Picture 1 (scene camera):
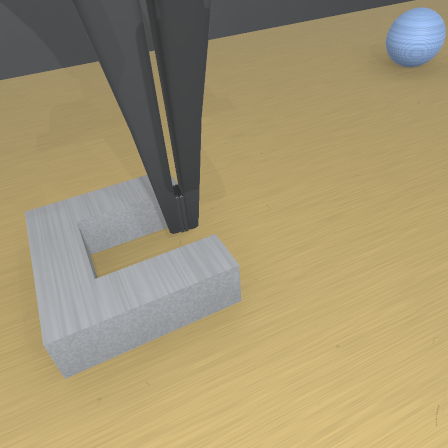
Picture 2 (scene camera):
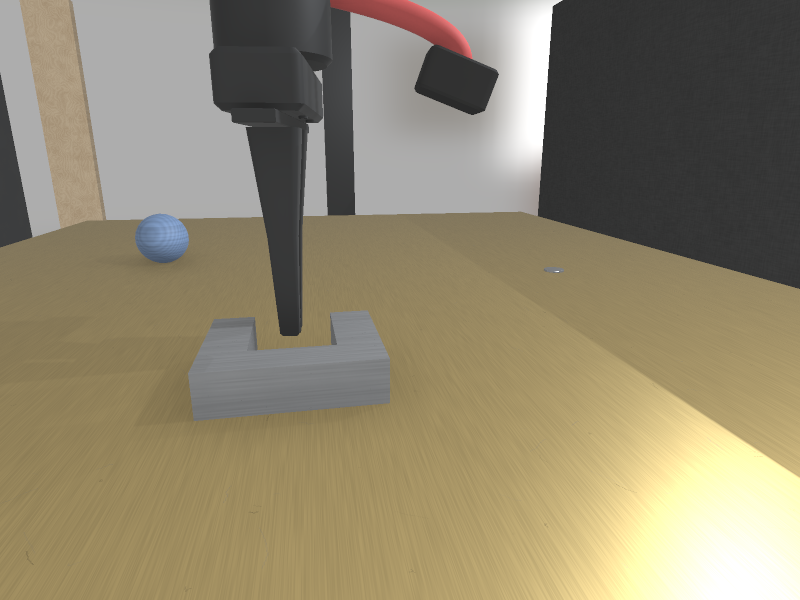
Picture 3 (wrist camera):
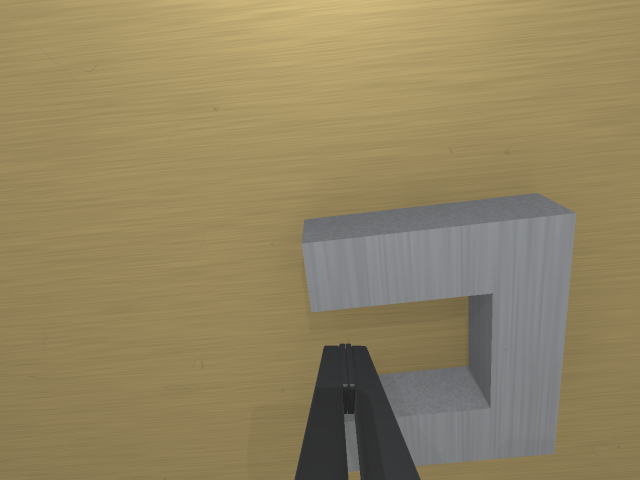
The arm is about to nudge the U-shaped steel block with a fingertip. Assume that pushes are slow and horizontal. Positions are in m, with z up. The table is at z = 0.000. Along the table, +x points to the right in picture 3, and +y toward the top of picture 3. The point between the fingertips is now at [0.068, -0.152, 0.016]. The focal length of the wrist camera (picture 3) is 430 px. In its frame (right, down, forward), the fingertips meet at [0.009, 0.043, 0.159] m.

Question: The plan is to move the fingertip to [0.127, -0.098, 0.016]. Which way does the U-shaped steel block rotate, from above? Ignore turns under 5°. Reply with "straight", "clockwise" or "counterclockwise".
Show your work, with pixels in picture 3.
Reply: The push goes from [344, 356] to [530, 215].
In picture 3, it goes mostly right.
The center of mass is at [449, 337]. Projected to the push's height, it's at [452, 342].
The push's line passes above the center of mass.
Pushing right, above the center of mass, turns it clockwise.
Answer: clockwise
